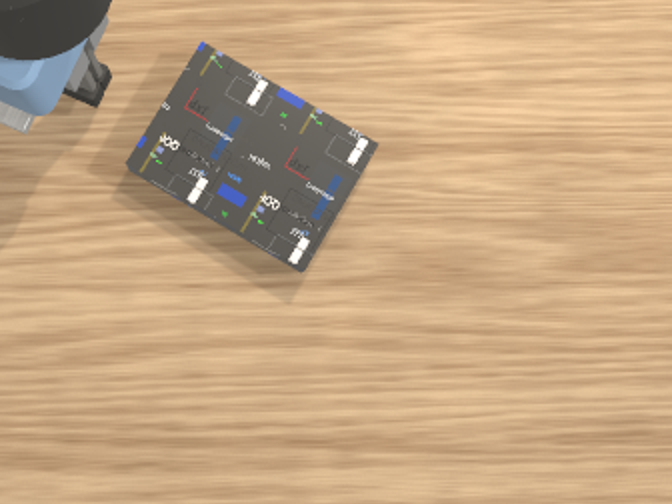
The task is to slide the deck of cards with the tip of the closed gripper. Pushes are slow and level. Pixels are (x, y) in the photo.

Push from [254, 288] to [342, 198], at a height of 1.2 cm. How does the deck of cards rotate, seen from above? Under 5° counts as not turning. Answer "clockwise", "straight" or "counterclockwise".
counterclockwise
